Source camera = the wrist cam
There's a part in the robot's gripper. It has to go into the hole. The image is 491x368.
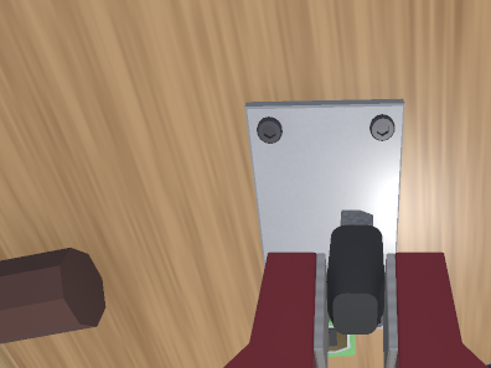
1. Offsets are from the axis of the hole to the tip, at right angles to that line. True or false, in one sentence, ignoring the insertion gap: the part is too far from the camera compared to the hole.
False, it is not too far from the camera.
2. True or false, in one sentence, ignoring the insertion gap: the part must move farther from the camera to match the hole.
True, it must move farther from the camera.
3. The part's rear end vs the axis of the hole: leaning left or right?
Left
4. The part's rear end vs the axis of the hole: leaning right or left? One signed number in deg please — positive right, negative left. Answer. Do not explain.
-4
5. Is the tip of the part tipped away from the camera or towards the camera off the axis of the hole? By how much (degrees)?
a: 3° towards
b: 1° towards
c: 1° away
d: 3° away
d
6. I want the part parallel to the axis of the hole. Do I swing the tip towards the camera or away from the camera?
Towards
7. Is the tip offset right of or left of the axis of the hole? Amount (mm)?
Right, 8.6 mm
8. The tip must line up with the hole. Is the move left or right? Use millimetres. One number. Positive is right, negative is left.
-8.6
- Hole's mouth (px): (333,339)
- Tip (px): (357,225)
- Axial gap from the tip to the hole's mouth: 3.2 mm
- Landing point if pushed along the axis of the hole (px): (356,218)
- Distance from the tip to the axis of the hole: 38.9 mm
